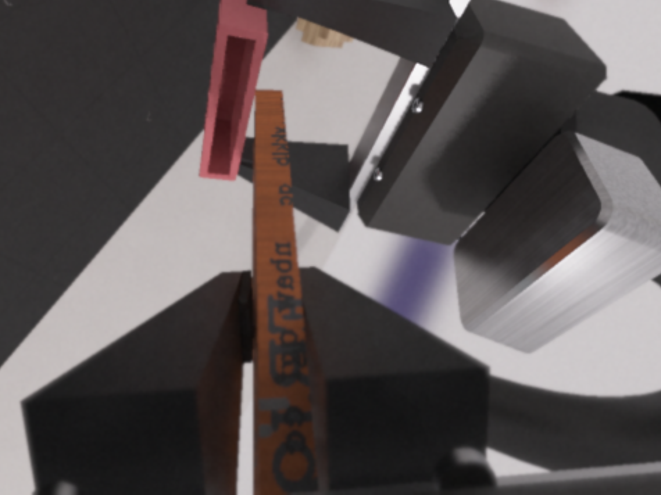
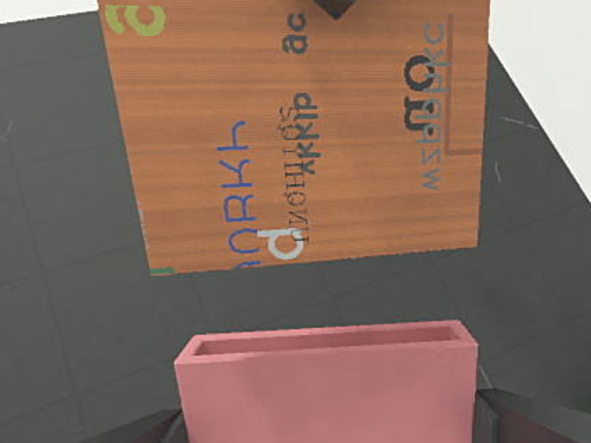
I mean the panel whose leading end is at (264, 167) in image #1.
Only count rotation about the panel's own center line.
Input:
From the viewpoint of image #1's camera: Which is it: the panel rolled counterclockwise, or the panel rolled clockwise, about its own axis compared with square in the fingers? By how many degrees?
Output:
5° clockwise
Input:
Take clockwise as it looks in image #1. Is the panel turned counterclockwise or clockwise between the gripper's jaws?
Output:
clockwise
